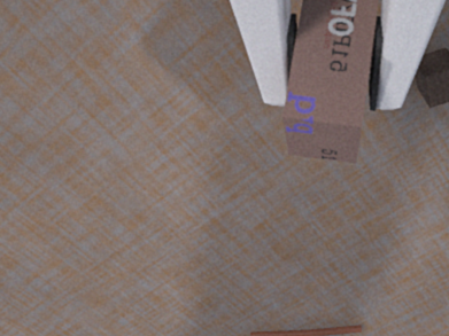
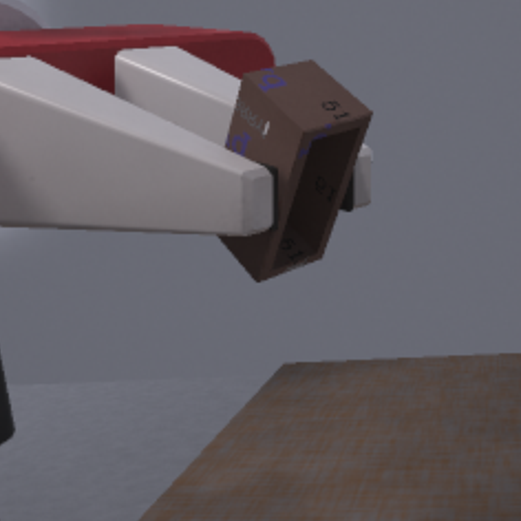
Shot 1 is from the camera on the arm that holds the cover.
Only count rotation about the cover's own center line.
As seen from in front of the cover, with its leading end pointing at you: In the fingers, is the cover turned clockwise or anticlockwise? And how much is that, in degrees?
anticlockwise, 5.8°
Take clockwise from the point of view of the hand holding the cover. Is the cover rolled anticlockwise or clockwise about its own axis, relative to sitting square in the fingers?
clockwise
